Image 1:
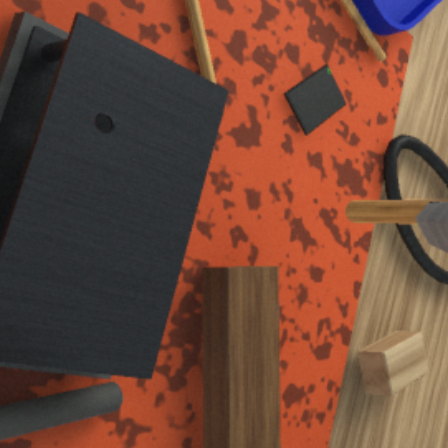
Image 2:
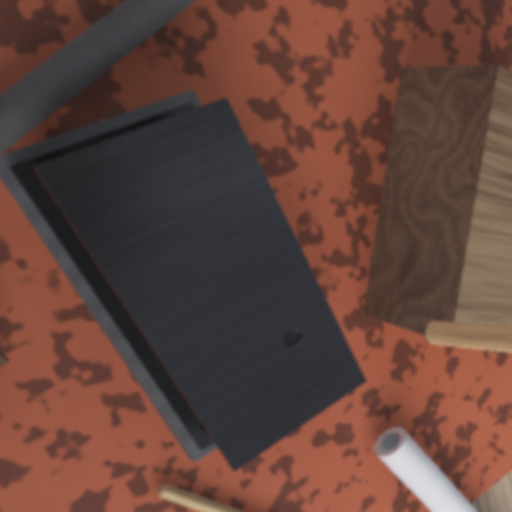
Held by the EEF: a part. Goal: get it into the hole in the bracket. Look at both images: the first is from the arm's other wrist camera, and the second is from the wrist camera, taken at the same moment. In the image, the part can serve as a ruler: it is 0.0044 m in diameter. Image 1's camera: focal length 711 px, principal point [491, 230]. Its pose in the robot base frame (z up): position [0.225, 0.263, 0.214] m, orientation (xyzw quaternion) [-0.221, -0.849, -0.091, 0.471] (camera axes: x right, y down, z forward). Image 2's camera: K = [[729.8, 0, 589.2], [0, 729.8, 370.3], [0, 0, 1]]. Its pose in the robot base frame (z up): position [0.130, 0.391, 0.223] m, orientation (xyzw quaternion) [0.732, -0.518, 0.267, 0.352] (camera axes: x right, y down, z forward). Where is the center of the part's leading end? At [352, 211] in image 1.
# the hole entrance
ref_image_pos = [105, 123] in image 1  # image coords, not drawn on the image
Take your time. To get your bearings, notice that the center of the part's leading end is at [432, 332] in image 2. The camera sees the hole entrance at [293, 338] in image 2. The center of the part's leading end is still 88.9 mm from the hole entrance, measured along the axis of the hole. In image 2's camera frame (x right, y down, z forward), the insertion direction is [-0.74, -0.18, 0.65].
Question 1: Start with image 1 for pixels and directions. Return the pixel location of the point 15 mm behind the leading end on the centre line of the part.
[405, 211]
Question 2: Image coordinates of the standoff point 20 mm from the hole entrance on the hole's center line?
[148, 117]
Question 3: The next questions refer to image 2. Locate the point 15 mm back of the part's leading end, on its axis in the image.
[490, 337]
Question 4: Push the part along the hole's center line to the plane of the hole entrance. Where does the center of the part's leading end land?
[230, 283]
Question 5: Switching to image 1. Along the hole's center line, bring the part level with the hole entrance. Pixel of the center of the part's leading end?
[109, 211]
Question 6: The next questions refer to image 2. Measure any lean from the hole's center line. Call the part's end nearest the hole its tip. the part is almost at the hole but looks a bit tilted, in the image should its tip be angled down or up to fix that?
its tip should be angled up.
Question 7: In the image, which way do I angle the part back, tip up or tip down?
Tip up
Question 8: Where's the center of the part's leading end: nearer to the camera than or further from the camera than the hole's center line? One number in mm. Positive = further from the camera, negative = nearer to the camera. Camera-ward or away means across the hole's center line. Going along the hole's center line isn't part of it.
-21.0
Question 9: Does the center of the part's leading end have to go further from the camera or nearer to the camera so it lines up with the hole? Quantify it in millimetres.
further, 21.0 mm
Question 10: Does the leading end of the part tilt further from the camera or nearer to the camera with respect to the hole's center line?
nearer
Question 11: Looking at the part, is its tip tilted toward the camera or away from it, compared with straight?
toward
